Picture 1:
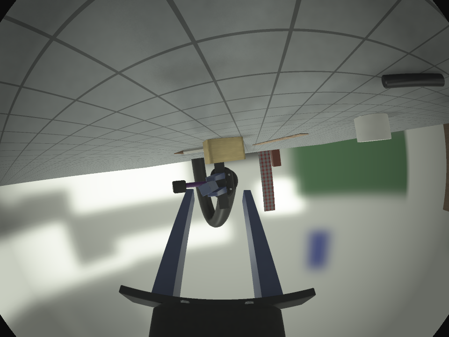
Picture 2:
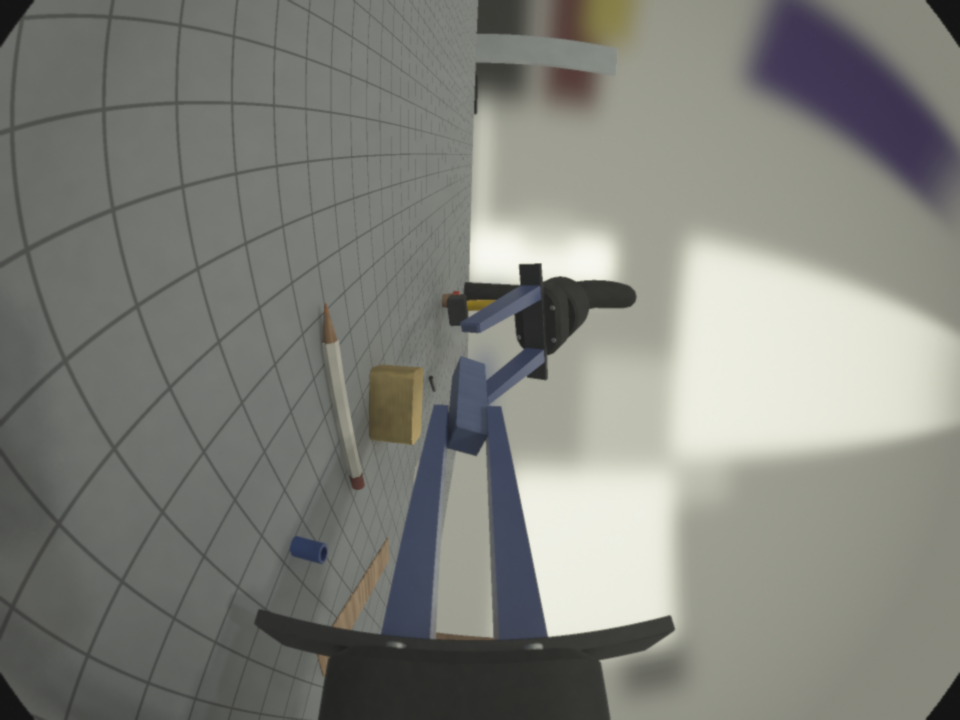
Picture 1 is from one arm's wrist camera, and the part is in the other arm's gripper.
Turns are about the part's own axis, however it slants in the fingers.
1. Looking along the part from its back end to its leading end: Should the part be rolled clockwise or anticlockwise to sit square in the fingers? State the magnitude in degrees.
19 degrees anticlockwise
